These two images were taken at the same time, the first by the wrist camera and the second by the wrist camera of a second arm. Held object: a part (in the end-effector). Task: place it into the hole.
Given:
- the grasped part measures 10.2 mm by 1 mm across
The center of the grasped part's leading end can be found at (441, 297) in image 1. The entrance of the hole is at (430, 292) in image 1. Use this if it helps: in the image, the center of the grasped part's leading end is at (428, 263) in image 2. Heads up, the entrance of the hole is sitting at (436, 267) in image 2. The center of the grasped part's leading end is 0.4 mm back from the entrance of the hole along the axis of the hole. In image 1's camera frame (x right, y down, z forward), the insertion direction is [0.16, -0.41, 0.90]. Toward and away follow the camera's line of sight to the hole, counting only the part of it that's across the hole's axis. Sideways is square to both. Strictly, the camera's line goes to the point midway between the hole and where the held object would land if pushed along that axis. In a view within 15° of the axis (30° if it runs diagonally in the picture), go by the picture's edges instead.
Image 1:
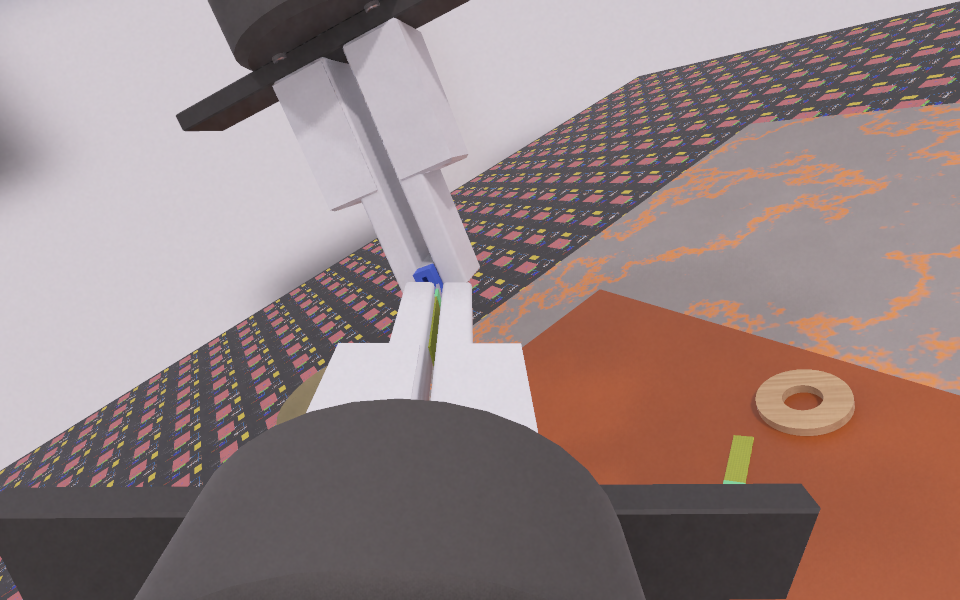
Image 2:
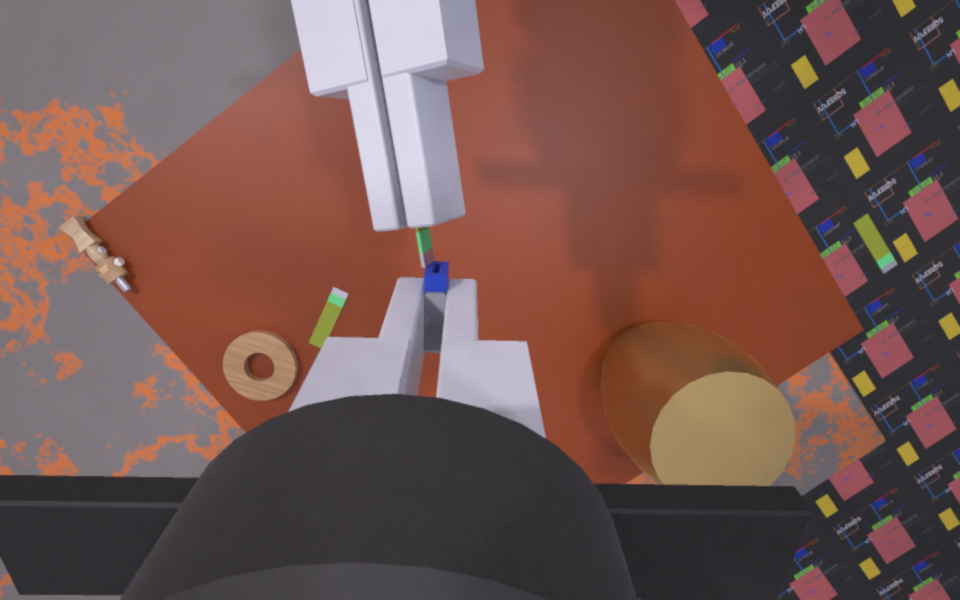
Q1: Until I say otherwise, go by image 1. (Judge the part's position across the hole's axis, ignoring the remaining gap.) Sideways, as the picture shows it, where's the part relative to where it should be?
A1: Too far right
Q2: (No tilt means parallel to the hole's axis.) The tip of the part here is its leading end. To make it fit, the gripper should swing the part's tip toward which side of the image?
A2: Right
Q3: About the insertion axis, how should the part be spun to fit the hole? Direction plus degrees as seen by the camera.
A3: CCW 12°
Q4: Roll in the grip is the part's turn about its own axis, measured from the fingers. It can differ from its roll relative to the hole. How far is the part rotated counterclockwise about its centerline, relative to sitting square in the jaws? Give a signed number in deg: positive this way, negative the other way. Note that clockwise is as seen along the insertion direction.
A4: +12
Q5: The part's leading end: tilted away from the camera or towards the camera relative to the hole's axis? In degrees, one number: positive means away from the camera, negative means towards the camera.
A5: +5
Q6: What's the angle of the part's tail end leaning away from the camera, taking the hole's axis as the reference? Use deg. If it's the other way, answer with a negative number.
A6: -5
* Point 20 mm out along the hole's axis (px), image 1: (414, 319)
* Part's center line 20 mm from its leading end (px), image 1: (438, 325)
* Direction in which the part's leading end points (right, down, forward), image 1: [-0.02, -0.41, 0.91]
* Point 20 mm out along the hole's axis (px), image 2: (437, 198)
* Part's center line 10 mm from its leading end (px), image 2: (422, 230)
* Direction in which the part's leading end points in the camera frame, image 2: [0.14, 0.96, 0.24]
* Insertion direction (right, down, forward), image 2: [-0.03, 0.95, 0.31]
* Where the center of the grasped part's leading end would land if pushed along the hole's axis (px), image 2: (428, 265)
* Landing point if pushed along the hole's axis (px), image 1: (441, 297)
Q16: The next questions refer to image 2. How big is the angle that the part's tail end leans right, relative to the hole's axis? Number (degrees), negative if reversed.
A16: -9
